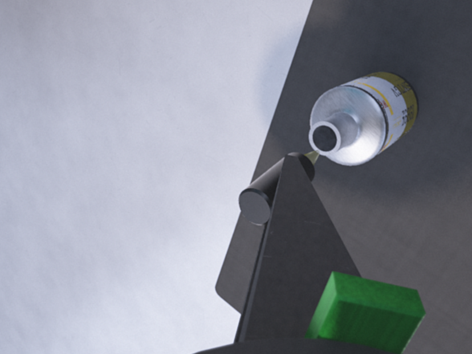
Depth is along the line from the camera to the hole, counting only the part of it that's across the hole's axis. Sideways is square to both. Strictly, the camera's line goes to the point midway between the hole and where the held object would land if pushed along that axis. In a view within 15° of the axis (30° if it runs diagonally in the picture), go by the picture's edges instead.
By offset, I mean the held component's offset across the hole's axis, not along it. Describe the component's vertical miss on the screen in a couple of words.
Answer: Too far down
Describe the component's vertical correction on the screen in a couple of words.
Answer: Move it up
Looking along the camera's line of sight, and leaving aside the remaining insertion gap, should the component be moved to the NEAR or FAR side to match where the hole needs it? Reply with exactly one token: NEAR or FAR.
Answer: FAR
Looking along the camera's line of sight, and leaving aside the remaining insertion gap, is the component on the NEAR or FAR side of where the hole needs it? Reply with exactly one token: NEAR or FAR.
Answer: NEAR
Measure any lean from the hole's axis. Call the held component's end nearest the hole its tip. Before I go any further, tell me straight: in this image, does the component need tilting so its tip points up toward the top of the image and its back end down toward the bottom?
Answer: No
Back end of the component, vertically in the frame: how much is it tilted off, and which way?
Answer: 6°, down
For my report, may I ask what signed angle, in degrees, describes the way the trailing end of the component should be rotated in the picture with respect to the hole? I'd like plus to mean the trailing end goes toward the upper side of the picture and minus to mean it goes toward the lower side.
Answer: +6°
